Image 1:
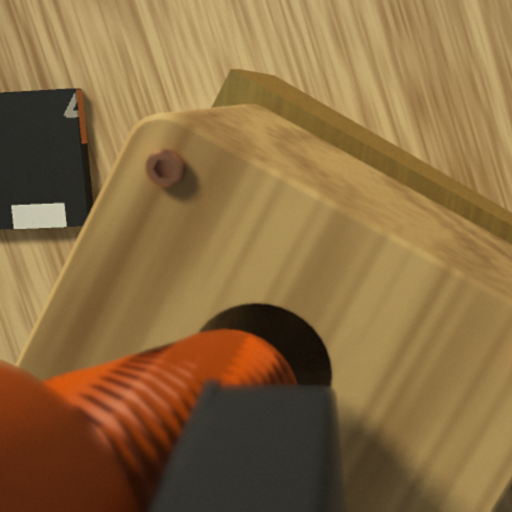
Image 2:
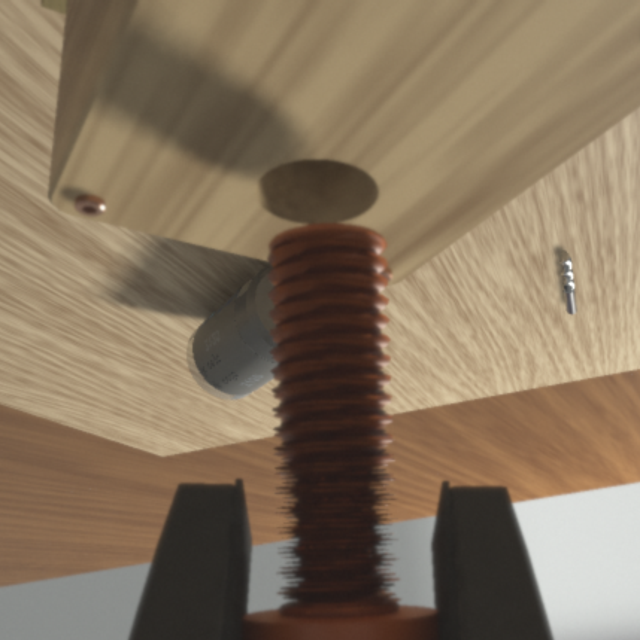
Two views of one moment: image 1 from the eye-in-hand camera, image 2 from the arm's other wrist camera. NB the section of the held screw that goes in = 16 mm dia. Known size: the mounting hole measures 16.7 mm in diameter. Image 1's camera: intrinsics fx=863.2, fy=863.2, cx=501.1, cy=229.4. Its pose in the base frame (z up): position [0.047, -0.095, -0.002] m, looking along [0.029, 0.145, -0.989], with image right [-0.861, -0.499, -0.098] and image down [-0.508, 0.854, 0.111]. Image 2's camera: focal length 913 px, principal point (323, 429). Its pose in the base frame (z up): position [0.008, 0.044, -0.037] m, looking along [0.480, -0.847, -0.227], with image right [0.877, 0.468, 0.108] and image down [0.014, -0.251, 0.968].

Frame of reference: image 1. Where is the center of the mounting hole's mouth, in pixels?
(259, 373)
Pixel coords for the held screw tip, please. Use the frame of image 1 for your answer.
(228, 401)
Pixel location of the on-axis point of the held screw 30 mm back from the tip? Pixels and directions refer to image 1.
(88, 481)
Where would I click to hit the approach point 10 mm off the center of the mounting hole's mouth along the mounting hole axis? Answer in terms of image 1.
(233, 405)
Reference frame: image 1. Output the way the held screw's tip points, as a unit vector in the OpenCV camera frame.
[0.02, 0.01, 1.00]
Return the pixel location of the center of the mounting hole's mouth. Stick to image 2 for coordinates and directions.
(316, 193)
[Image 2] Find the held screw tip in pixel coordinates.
(326, 241)
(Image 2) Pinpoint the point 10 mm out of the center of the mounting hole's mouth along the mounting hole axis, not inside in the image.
(316, 260)
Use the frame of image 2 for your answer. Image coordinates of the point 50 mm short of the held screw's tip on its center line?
(339, 625)
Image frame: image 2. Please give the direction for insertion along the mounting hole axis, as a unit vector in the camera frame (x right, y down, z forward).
[0.00, -0.96, 0.28]
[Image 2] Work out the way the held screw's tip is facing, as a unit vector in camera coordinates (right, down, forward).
[-0.03, -0.99, 0.11]
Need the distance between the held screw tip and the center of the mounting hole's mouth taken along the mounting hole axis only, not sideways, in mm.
7 mm
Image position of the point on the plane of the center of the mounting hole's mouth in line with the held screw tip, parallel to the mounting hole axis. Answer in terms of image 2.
(326, 191)
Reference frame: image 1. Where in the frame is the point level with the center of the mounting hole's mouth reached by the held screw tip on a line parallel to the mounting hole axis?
(248, 377)
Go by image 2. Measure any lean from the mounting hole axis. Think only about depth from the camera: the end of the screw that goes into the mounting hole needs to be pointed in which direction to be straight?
Away from the camera
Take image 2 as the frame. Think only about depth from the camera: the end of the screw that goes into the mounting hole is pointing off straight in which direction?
Toward the camera
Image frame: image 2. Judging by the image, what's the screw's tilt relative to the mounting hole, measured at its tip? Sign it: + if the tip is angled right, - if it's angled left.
-2.0°
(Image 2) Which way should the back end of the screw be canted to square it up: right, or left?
It should be canted left.
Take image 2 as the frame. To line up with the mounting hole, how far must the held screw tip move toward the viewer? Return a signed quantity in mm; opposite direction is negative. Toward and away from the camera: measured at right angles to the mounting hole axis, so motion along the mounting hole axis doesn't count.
-1
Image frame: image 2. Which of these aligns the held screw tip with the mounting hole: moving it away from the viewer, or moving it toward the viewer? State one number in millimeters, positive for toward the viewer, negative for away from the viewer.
-1
